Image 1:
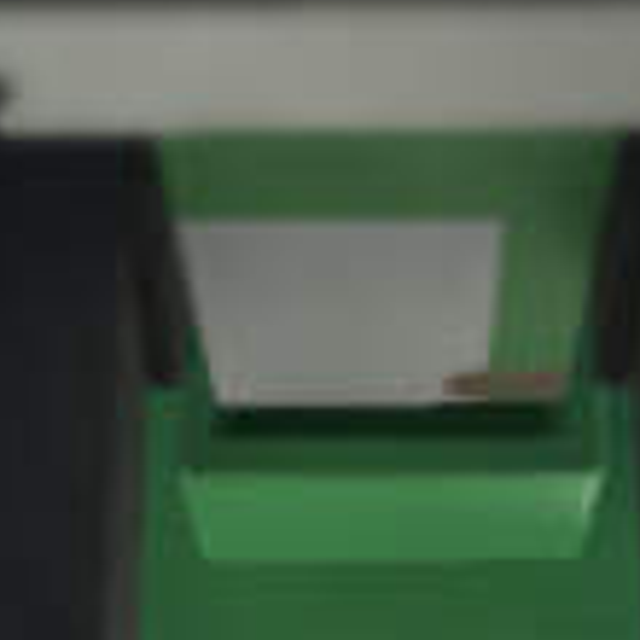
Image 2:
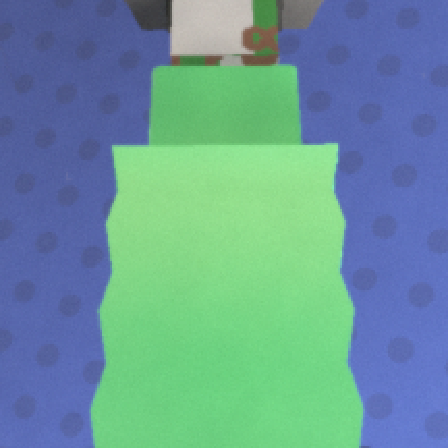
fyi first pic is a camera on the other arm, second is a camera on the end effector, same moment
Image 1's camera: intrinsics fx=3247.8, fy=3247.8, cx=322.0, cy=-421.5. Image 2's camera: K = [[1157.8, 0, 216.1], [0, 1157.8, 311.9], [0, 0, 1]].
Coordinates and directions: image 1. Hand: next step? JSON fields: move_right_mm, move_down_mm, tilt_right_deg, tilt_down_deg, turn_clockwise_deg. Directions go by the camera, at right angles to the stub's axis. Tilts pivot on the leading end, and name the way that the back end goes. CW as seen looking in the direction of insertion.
{"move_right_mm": 0.0, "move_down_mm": -0.1, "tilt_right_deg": 0, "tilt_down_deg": 0, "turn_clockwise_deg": 0}
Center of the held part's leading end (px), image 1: (389, 335)
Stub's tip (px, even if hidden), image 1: (389, 315)
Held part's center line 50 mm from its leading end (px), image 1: (392, 552)
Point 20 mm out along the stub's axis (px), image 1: (390, 419)
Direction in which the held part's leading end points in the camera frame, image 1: [-0.02, -0.45, -0.89]
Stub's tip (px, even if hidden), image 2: (224, 85)
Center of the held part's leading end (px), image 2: (224, 101)
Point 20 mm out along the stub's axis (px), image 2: (225, 197)
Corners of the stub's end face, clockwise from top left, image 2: (181, 70), (268, 69), (267, 99), (182, 100)
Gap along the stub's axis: 3.2 mm
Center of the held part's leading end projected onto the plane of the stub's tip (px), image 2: (224, 84)
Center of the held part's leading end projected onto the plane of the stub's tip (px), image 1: (389, 316)
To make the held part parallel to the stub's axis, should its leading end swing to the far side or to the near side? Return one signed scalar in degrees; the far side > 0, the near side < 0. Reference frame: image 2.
0
